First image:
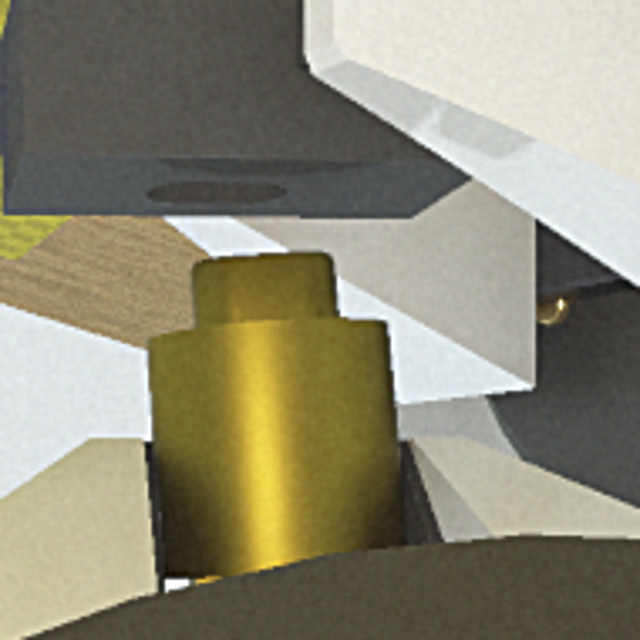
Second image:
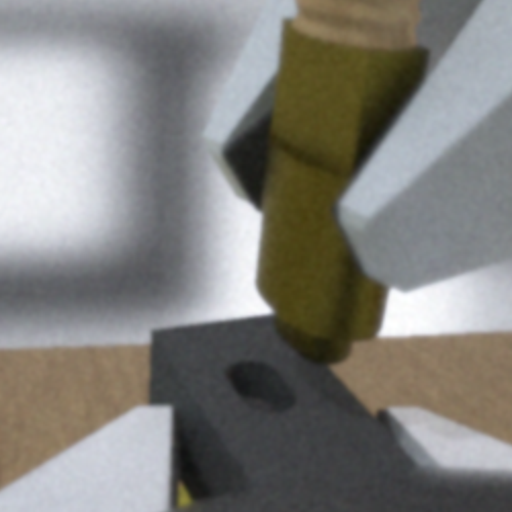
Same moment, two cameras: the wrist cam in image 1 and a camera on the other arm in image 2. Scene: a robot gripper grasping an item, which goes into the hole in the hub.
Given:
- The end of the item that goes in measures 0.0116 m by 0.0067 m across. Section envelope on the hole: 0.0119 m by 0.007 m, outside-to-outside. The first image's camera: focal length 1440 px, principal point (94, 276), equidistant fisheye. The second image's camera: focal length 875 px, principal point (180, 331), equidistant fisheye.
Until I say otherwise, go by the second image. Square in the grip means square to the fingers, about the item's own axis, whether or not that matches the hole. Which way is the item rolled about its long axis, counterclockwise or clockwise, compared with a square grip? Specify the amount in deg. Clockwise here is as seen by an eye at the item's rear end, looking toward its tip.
Clockwise, 1 deg
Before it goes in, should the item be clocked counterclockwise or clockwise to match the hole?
clockwise
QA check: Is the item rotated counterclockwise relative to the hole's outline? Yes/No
Yes
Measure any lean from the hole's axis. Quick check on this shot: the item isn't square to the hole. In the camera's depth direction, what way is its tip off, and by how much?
Away from the camera, 2°
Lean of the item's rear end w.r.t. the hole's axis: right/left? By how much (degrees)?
Right, 1 deg
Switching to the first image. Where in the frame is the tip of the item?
(261, 261)
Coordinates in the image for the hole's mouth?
(217, 193)
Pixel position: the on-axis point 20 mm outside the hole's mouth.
(227, 433)
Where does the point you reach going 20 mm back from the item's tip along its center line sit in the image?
(282, 514)
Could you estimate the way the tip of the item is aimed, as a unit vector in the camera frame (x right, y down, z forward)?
[-0.06, -0.98, 0.18]
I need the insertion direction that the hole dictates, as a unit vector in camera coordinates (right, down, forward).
[-0.03, -0.98, 0.19]
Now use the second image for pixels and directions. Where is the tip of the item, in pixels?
(311, 340)
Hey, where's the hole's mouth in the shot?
(260, 385)
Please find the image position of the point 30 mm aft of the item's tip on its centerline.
(345, 101)
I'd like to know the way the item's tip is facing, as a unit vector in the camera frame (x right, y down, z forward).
[-0.05, 0.85, 0.53]
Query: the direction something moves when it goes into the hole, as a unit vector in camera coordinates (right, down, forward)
[-0.04, 0.87, 0.50]
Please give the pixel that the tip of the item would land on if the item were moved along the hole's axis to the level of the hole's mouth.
(305, 387)
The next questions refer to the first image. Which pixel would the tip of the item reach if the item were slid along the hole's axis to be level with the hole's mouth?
(257, 177)
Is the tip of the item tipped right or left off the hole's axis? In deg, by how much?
Left, 2 deg
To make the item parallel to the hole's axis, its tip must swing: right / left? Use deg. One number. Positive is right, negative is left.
2
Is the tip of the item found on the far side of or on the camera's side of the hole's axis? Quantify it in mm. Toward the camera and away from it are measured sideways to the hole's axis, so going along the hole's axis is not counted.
Camera's side, 4.5 mm
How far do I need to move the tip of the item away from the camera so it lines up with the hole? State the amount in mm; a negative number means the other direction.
4.5
